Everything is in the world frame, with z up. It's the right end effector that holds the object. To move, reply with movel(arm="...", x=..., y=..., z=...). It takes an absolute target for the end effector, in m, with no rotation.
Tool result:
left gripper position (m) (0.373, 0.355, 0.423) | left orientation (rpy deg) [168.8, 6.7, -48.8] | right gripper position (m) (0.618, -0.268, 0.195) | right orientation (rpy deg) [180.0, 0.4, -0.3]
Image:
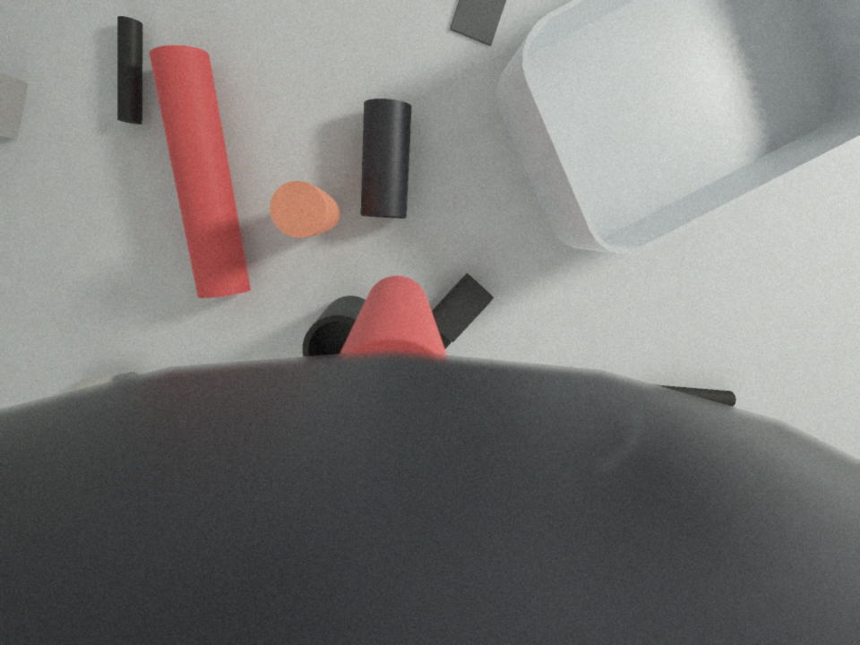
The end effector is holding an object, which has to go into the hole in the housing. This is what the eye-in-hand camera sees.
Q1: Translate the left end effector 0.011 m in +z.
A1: movel(arm="left", x=0.373, y=0.355, z=0.434)
